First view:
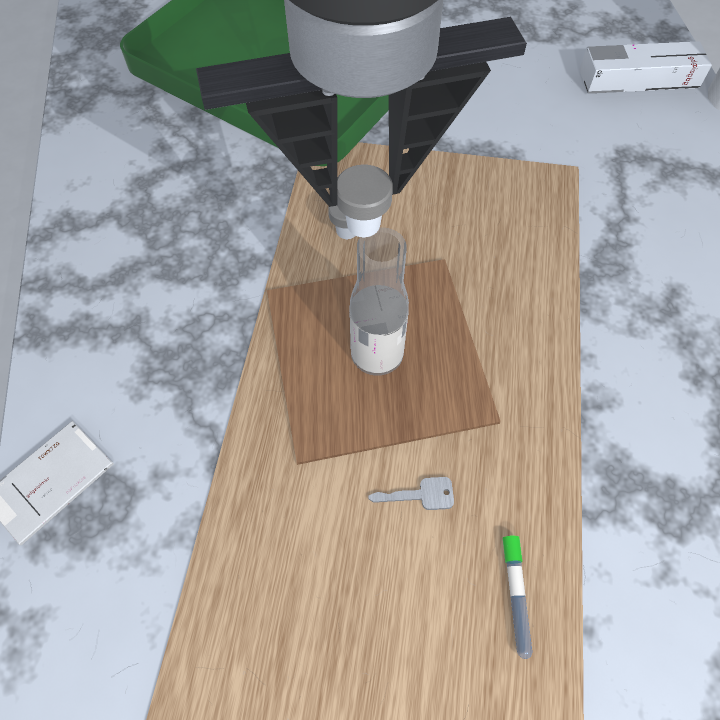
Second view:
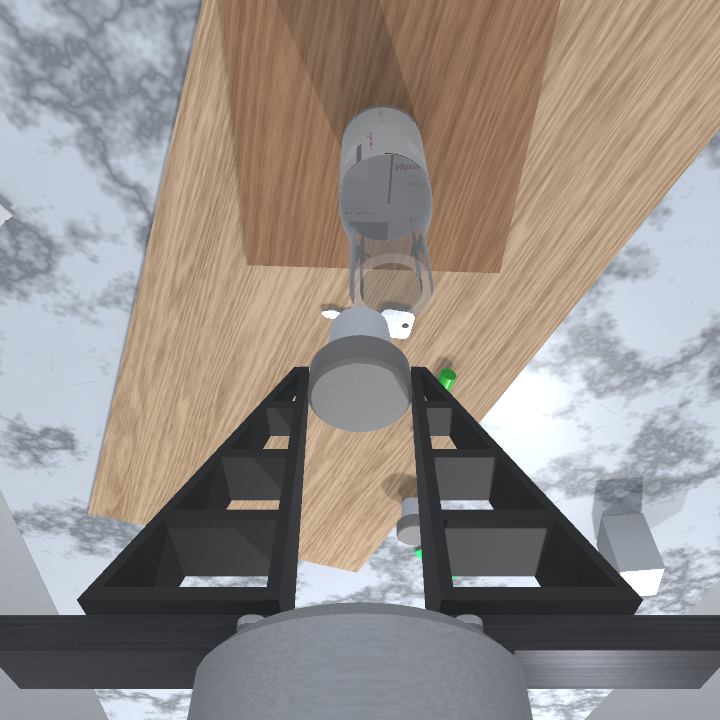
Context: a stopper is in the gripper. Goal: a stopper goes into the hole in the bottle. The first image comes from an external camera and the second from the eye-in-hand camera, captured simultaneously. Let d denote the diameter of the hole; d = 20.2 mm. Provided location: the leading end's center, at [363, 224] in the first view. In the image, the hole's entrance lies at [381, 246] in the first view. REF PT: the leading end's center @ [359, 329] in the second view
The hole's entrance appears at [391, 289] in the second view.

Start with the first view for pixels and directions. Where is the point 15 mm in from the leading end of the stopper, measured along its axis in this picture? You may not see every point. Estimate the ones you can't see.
[363, 204]
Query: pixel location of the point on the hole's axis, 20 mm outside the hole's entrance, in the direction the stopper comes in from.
[382, 222]
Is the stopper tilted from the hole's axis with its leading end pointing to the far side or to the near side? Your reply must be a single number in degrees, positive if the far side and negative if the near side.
0
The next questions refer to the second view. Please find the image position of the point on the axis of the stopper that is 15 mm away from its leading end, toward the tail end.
[359, 364]
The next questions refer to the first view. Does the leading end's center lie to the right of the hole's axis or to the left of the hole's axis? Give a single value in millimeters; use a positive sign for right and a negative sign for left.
-10
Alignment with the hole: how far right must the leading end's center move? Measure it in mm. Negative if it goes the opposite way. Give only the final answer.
10
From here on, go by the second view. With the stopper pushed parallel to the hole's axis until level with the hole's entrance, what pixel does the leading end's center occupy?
[359, 288]
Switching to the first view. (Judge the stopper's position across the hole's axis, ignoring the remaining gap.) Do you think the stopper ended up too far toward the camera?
Yes
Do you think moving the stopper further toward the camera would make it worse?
Yes
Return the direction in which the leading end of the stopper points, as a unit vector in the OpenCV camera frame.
[0.00, 0.48, 0.88]
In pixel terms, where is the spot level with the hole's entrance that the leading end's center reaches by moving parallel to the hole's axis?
[363, 250]
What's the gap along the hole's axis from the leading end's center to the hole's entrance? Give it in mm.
21 mm
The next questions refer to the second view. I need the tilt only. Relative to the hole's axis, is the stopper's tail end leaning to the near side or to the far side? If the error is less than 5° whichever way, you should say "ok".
ok
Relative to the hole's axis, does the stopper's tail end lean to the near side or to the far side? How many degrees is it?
0°
